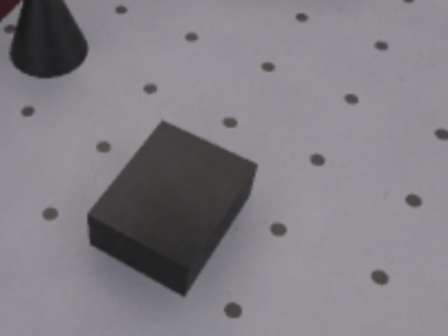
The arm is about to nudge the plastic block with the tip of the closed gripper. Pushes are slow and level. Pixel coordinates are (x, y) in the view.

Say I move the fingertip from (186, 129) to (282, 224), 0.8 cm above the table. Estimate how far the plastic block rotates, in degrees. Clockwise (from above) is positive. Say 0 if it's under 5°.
20
